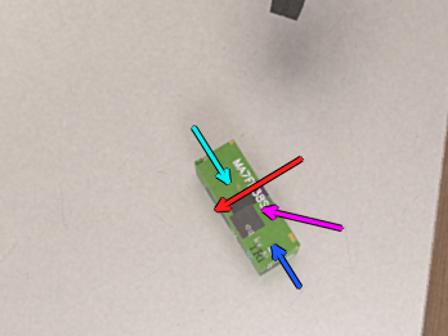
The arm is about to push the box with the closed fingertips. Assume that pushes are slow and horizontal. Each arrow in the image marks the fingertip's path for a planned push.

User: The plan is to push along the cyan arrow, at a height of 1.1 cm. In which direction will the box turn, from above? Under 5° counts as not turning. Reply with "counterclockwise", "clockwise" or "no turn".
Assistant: no turn
